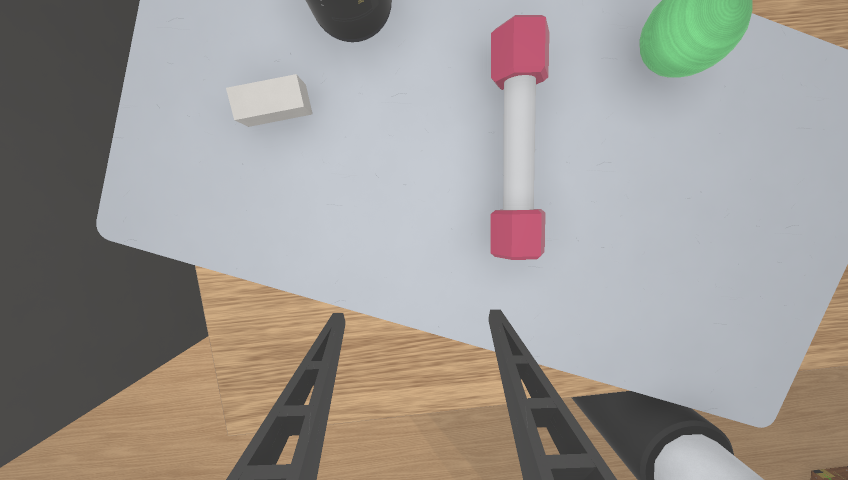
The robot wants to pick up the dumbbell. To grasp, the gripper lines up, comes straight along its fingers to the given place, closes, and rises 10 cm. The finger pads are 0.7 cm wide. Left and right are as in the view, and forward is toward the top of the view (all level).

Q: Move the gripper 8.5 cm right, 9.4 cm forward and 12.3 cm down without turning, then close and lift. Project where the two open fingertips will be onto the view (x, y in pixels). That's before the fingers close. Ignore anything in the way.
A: (481, 150) and (559, 149)

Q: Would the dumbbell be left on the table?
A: No
